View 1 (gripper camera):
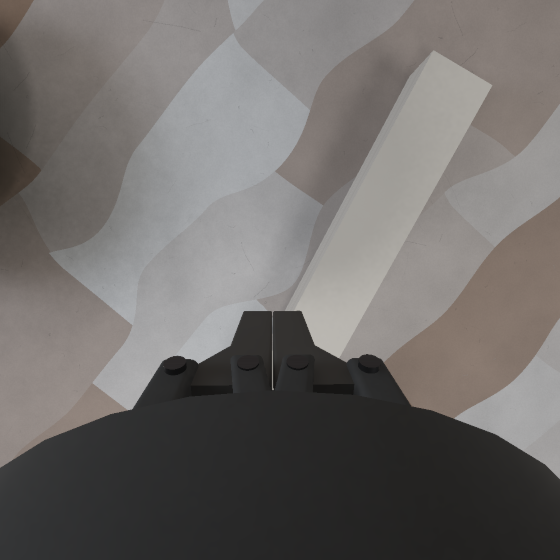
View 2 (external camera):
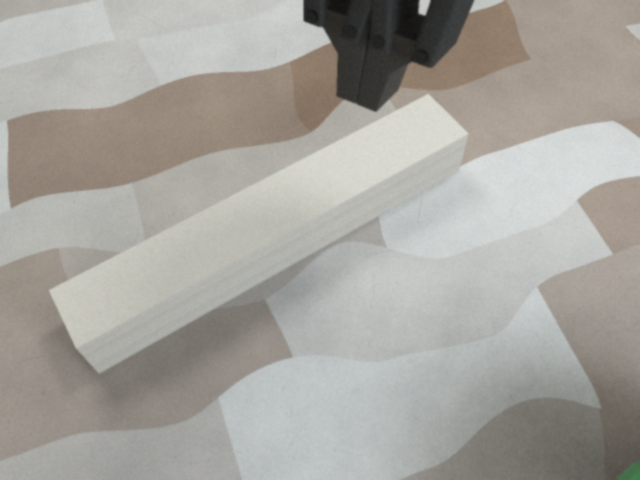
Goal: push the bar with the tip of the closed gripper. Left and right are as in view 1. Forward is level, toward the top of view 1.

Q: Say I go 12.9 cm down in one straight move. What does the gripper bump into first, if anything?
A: The bar
